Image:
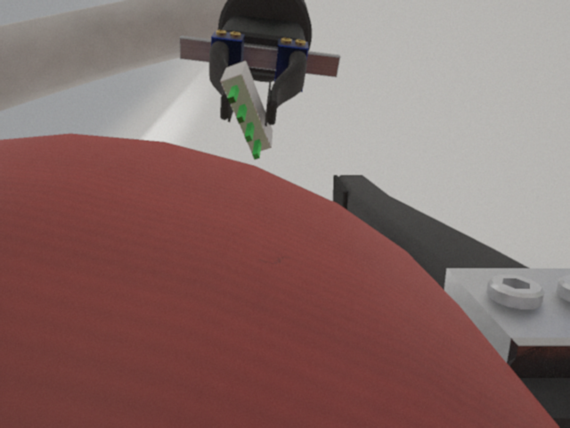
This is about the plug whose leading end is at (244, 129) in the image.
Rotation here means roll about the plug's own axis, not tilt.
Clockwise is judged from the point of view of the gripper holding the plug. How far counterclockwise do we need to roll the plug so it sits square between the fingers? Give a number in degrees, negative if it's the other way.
+26
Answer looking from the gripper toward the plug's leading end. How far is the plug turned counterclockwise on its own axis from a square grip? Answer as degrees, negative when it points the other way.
-26
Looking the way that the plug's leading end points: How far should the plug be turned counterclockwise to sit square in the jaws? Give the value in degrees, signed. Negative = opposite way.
+26
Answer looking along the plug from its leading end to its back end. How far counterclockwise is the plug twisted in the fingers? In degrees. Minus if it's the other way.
+26
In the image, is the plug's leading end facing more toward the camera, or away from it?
toward
